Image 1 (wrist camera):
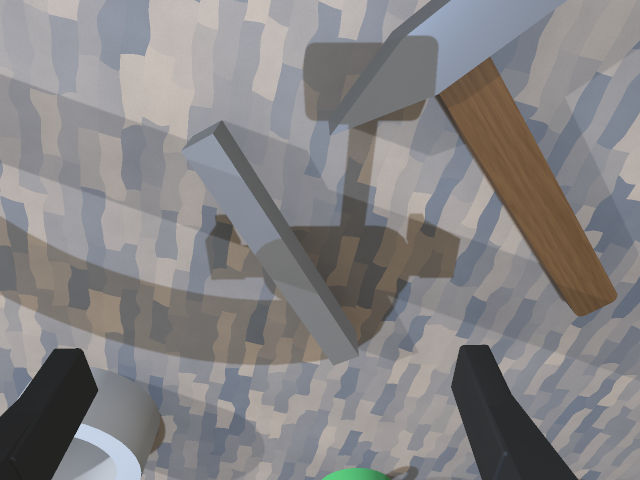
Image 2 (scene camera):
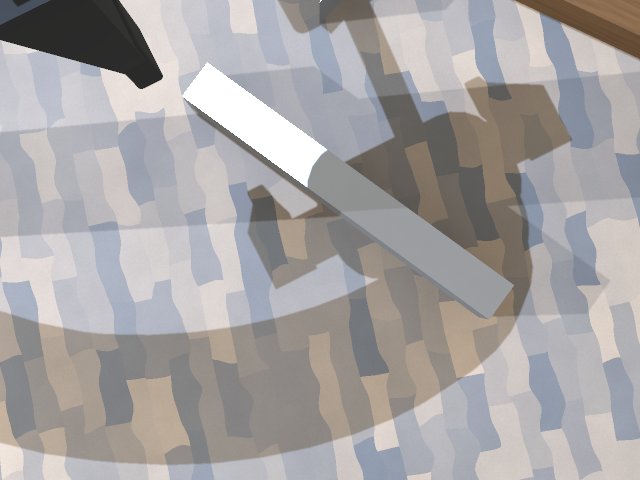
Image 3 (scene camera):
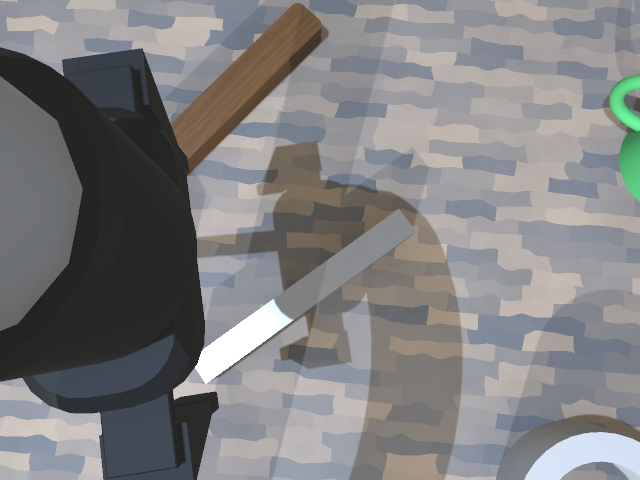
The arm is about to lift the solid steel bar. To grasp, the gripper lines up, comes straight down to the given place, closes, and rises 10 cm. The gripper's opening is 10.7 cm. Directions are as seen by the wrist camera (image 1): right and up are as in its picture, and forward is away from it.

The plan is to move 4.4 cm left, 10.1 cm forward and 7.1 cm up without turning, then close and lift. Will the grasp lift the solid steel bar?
No.

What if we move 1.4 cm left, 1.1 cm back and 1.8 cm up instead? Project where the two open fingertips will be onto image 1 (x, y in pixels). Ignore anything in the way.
(18, 313) and (415, 310)

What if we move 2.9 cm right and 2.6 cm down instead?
(191, 459) and (554, 456)

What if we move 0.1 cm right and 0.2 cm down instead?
(96, 376) and (459, 373)

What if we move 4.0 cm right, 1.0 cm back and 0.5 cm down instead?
(218, 397) and (610, 393)

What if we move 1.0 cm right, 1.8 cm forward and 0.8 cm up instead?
(150, 330) and (468, 327)

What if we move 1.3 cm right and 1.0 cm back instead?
(121, 380) and (514, 377)

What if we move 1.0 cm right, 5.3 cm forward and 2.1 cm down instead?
(182, 381) and (438, 378)

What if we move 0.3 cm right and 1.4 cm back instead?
(77, 385) and (484, 381)
